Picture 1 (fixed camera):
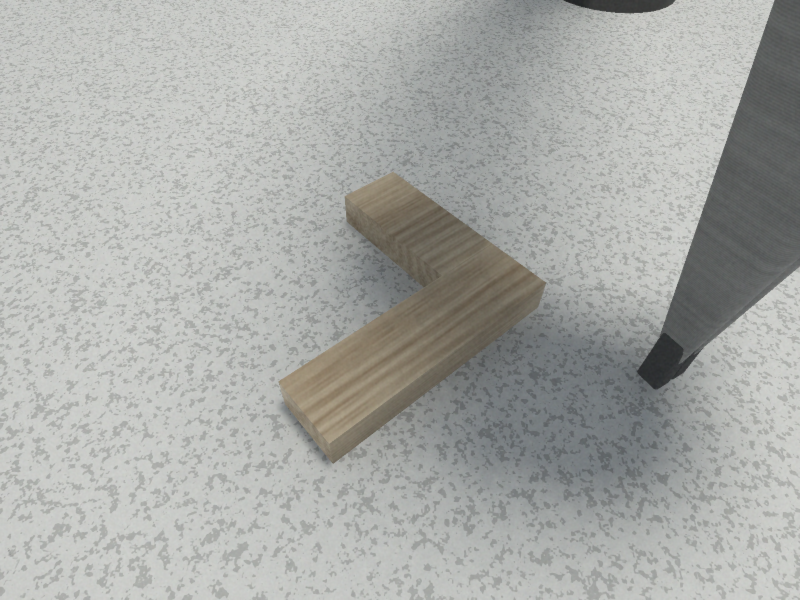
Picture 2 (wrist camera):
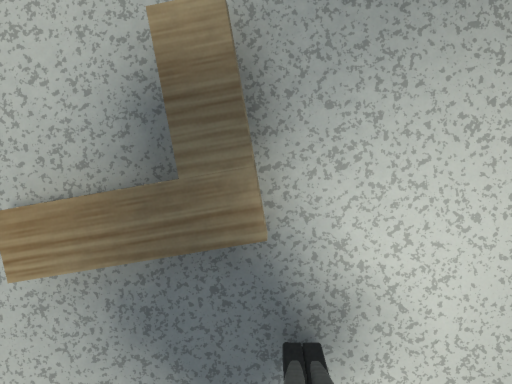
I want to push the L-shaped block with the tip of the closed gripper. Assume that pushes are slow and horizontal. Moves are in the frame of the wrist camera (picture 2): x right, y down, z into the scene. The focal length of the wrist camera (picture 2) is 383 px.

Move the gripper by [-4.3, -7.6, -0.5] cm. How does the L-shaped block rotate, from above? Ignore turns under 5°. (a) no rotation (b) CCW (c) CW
b
